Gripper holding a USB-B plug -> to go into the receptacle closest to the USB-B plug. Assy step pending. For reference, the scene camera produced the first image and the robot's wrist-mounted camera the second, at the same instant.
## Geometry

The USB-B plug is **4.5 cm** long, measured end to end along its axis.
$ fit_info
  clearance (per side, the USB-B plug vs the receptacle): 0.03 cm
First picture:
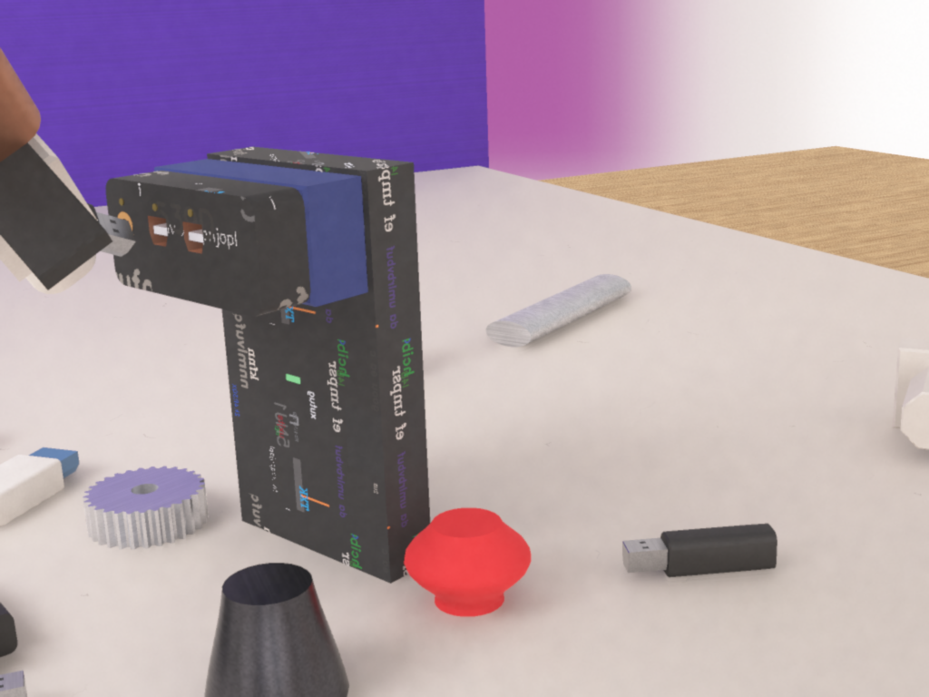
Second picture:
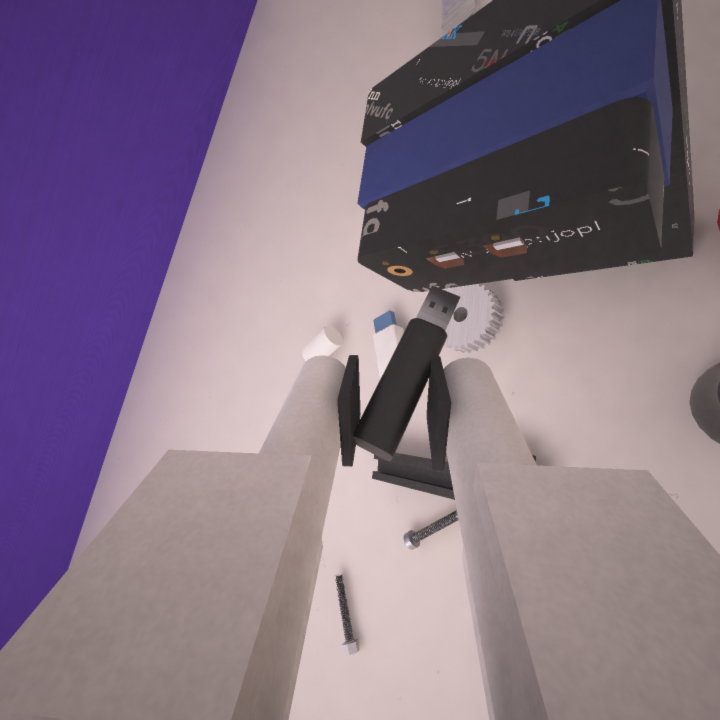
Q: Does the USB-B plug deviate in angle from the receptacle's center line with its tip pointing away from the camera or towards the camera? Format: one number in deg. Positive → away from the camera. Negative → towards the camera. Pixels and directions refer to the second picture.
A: +18
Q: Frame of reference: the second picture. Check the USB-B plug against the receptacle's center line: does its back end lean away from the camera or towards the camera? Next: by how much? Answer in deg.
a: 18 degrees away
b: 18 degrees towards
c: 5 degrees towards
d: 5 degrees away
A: b
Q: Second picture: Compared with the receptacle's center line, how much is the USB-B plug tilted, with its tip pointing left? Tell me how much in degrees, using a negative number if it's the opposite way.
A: -15
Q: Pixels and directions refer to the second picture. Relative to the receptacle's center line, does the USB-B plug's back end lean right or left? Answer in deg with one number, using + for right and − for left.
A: -15
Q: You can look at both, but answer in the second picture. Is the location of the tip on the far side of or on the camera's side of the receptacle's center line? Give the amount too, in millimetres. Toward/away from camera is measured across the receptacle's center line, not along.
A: far side, 0.8 mm
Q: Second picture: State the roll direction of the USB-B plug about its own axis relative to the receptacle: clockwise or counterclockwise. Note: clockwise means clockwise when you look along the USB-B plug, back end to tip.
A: clockwise
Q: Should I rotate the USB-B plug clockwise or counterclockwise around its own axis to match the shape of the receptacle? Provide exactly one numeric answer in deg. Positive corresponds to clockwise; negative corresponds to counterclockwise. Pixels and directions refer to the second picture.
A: -39
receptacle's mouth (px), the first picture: (158, 231)
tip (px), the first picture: (126, 240)
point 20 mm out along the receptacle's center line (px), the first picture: (94, 244)
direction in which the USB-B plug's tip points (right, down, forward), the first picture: [0.67, 0.16, 0.72]
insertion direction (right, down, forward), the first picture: [0.67, -0.24, 0.70]
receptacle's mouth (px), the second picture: (447, 261)
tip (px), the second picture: (443, 297)
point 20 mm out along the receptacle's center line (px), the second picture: (438, 332)
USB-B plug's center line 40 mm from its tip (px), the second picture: (380, 429)
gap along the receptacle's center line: 10.2 mm
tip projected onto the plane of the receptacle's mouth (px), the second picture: (448, 262)
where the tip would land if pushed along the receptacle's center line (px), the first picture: (158, 234)
